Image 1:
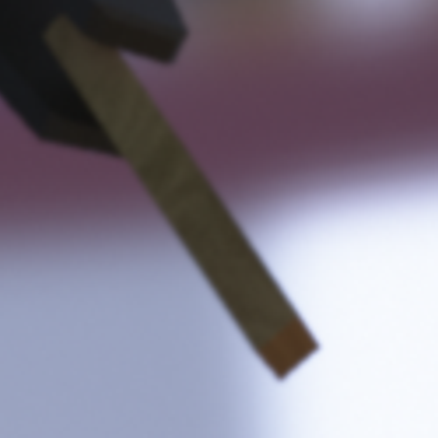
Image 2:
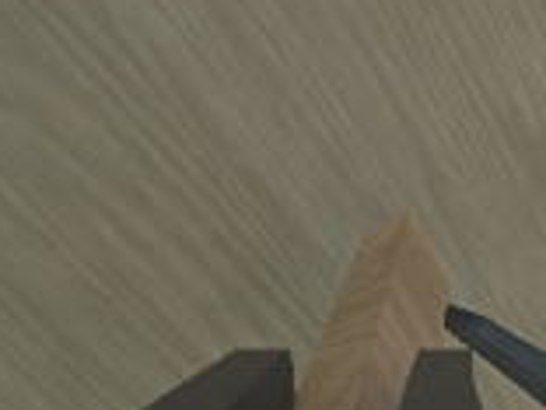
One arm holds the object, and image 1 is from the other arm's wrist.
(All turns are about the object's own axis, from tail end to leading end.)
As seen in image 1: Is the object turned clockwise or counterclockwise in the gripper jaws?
clockwise
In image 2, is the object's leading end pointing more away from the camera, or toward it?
away
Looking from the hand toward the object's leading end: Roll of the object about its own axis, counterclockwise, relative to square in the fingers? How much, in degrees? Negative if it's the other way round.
28
